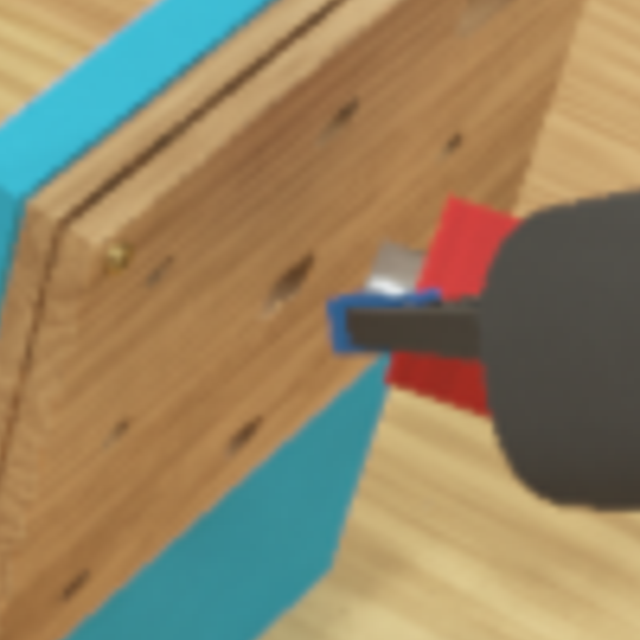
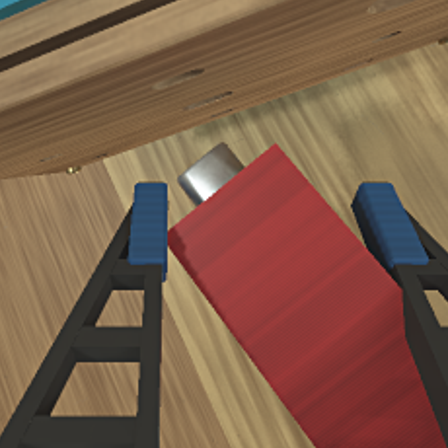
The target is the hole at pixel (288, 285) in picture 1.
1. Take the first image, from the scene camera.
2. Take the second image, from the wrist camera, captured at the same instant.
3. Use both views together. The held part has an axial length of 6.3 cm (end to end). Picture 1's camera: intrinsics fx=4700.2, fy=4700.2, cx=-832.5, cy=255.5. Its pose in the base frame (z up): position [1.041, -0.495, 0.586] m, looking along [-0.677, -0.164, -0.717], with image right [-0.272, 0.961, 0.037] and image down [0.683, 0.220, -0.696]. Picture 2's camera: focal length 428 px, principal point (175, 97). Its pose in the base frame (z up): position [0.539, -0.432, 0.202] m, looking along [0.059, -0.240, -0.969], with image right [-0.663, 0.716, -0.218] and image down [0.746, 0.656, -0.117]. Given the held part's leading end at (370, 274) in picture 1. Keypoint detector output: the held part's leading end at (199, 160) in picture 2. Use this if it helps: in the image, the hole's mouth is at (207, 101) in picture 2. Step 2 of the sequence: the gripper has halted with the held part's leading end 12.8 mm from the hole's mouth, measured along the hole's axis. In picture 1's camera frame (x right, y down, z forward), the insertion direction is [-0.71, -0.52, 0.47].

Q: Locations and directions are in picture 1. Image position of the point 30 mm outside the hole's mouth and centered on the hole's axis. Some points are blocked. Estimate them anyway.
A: (463, 397)
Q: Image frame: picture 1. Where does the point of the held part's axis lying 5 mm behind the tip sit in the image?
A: (405, 285)
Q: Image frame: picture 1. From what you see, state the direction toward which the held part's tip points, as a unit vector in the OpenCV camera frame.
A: [-0.91, -0.32, 0.26]
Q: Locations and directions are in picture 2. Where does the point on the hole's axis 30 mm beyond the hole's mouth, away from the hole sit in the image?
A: (251, 228)
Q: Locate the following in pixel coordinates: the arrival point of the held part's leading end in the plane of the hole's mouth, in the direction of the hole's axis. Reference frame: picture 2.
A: (179, 99)
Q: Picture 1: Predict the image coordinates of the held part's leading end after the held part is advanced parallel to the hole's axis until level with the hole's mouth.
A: (294, 226)
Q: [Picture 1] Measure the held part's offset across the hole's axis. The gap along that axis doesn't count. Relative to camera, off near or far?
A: Near
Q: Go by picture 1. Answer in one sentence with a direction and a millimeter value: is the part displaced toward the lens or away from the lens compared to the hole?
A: It is displaced 13 mm toward the lens.
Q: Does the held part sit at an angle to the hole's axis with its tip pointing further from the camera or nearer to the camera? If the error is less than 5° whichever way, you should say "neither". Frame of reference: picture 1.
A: Nearer
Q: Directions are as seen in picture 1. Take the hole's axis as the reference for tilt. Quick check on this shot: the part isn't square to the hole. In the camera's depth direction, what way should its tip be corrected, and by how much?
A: Away from the camera, 15°
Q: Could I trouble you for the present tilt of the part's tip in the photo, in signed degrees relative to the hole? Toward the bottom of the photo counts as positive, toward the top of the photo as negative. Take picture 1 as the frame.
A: +15°
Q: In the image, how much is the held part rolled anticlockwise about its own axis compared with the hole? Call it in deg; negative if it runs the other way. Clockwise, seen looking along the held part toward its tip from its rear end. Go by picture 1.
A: -2
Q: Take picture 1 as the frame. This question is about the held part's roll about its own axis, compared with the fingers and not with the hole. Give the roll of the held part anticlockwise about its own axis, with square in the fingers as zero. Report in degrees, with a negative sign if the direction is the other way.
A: 14
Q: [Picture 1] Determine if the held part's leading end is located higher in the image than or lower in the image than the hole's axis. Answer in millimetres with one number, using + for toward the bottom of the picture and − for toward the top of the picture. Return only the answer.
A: -8
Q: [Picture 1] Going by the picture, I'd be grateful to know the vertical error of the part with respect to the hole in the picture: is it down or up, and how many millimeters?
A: Up, 8 mm
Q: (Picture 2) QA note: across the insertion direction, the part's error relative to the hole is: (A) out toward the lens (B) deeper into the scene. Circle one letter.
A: A
